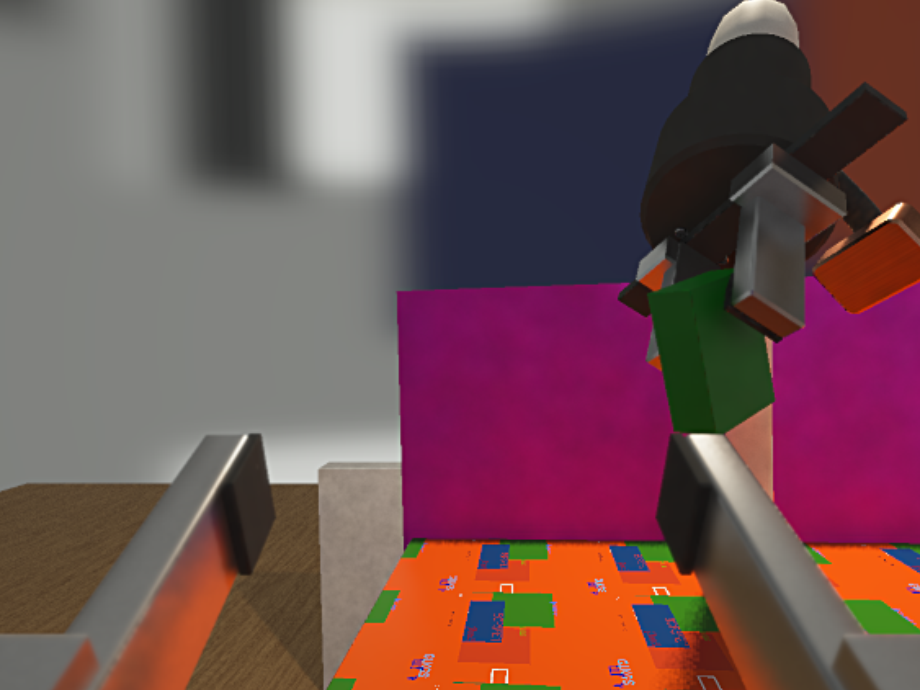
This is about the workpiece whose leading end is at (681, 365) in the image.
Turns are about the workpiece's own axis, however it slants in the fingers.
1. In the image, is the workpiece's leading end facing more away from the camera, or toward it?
toward
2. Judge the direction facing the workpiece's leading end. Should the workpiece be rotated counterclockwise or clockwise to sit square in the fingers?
counterclockwise
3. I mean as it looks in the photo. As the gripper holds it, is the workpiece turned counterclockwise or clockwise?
clockwise
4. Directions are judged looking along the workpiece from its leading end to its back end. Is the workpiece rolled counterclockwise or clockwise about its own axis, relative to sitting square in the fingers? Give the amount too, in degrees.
clockwise, 27°
